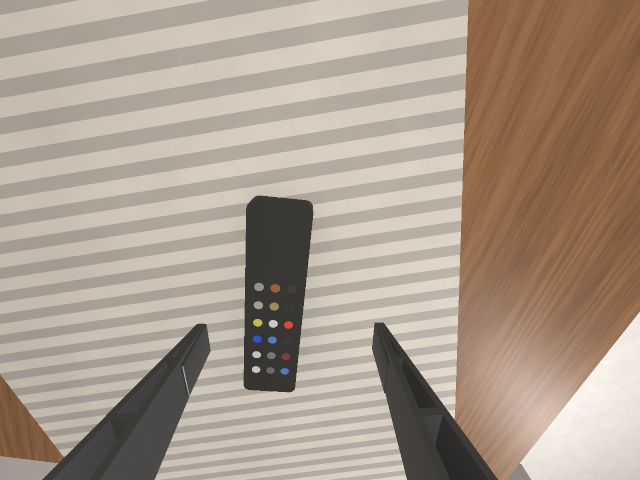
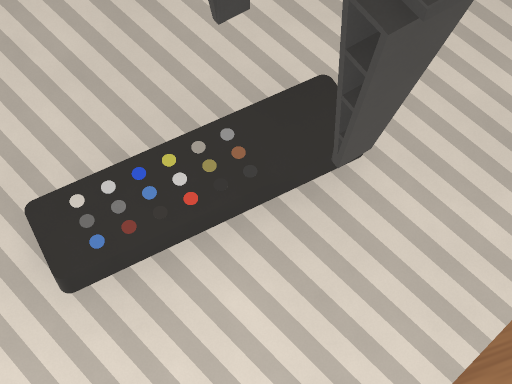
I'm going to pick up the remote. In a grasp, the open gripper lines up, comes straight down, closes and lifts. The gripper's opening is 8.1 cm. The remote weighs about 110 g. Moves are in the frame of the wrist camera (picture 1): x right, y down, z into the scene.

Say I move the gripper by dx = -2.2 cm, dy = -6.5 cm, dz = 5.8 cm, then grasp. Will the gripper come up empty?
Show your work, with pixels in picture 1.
Open fingertips: [211, 215] and [326, 215]
Their height above the table: 0.7 cm
Way in: clear.
The fingers overlap it by 1.0 cm from their tips.
Width at the pads: 4.4 cm
Once gripped, the pads press on it head-on.
Weight: about 110 g
Center of mass: [275, 304], 7.3 cm horizontally from the middle of where it's gripped
The pads can hold that.
Answer: No
